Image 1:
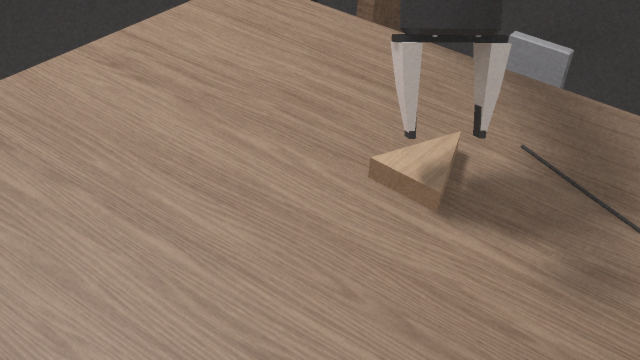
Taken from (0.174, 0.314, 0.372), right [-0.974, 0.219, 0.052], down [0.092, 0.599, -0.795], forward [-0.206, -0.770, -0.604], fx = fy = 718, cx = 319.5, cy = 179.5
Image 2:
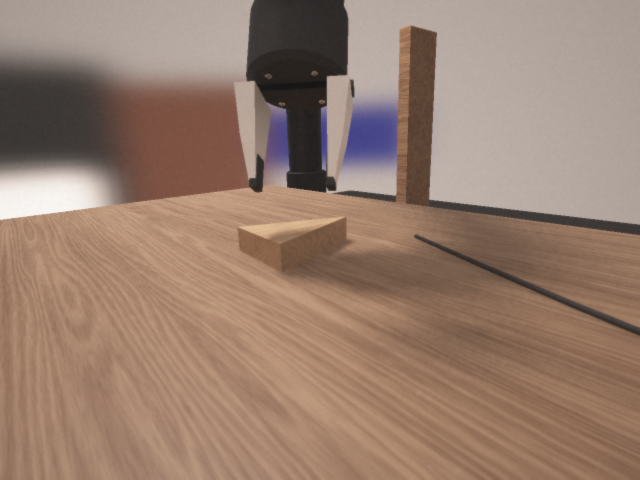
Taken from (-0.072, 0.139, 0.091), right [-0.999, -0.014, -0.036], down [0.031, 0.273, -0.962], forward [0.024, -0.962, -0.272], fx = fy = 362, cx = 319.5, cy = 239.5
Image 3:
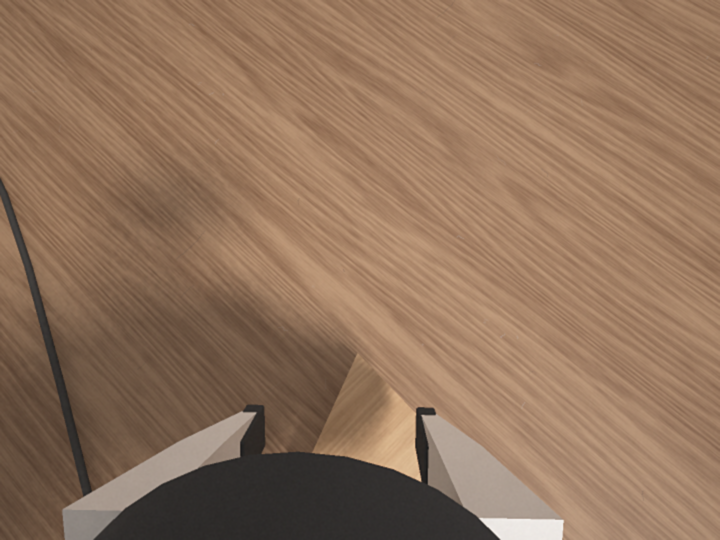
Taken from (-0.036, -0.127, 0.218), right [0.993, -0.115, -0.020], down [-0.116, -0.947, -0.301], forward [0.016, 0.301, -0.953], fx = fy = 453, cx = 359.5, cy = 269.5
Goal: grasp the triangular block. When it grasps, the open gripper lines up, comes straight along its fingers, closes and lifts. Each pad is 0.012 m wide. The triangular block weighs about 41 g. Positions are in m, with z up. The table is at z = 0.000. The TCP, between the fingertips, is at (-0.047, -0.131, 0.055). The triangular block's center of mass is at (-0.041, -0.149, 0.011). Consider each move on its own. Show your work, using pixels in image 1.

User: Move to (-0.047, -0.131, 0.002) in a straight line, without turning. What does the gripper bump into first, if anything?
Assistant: Path of the gripper's tip: (444, 137) to (435, 189)
Height above the table: 0.055 m to 0.002 m
After 0.033 m, a finger hits the triangular block at (400, 167).
Answer: The triangular block

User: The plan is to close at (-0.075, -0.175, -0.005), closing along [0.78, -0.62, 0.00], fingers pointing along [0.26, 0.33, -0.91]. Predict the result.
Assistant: Open fingertips: (419, 154) and (472, 170)
Their height above the table: -0.005 m
Way in: a finger hits the table at (478, 160).
Answer: A finger hits the table on the way in.

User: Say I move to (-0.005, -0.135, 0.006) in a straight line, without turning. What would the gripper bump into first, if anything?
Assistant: Path of the gripper's tip: (444, 137) to (387, 187)
Height above the table: 0.055 m to 0.006 m
After 0.041 m, a finger hits the triangular block at (441, 167).
Answer: The triangular block

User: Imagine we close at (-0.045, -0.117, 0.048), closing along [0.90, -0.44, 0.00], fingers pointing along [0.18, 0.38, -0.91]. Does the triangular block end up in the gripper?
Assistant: Open fingertips: (415, 148) and (479, 159)
Their height above the table: 0.048 m
Way in: clear.
Between the pads: nothing. They close 0.027 m short of it.
Answer: No

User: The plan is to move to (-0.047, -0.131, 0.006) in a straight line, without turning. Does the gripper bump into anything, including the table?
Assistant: Path of the gripper's tip: (444, 137) to (435, 185)
Height above the table: 0.055 m to 0.006 m
After 0.033 m, a finger hits the triangular block at (400, 167).
Answer: Yes.
